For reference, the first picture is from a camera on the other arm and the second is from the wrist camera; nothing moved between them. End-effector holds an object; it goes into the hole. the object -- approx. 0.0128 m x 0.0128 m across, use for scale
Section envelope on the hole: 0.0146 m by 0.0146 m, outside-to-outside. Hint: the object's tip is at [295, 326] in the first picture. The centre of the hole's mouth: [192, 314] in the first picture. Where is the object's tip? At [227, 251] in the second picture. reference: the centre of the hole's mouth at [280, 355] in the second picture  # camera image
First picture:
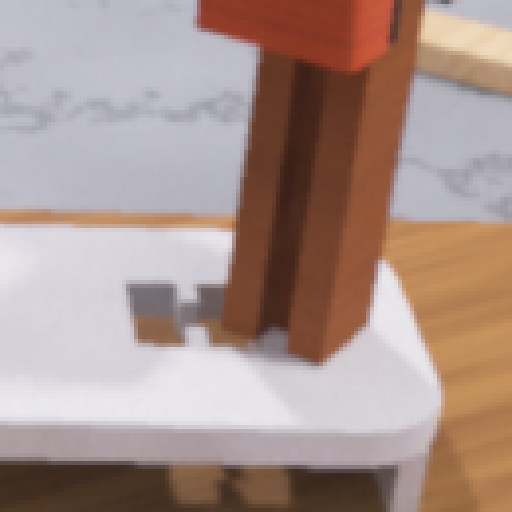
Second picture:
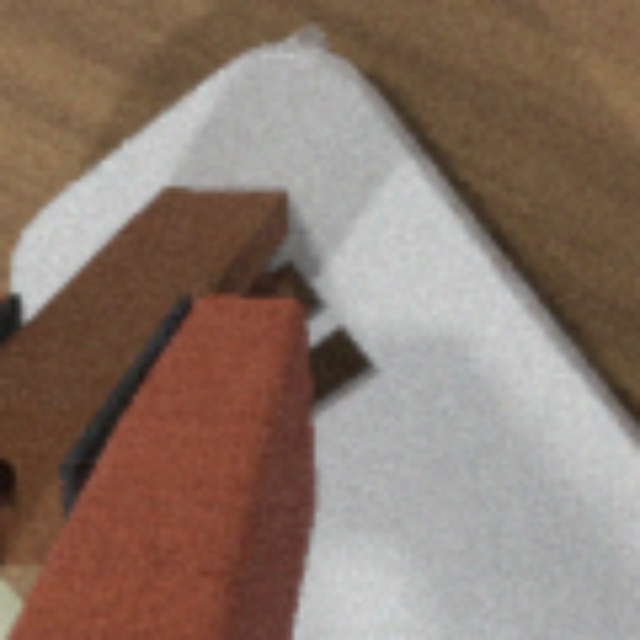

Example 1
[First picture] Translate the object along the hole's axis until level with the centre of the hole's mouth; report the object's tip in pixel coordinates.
[295, 328]
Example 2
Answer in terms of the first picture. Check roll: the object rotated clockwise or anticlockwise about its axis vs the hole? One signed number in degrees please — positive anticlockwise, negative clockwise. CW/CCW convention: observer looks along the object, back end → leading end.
-36
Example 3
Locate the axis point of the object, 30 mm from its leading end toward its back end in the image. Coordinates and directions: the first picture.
[333, 89]
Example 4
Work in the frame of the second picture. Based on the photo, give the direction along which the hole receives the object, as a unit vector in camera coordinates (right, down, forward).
[-0.03, -0.26, 0.97]
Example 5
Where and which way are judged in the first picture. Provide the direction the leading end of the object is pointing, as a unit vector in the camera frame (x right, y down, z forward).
[-0.06, 0.88, 0.47]
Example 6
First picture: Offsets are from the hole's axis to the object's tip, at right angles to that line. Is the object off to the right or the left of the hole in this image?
The right
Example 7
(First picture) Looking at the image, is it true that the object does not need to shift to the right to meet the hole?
Yes
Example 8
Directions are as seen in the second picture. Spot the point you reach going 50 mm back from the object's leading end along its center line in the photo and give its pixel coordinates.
[73, 446]
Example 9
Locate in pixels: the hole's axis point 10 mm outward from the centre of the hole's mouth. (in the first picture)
[200, 238]
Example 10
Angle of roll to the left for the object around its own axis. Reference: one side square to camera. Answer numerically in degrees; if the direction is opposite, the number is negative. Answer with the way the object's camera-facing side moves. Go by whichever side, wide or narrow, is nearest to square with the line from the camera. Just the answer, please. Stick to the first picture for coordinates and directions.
23
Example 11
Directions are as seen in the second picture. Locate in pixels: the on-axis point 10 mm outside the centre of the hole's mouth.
[259, 392]
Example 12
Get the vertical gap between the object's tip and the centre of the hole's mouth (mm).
0.3 mm
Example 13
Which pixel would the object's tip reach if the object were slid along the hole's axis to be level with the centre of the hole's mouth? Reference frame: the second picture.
[228, 250]
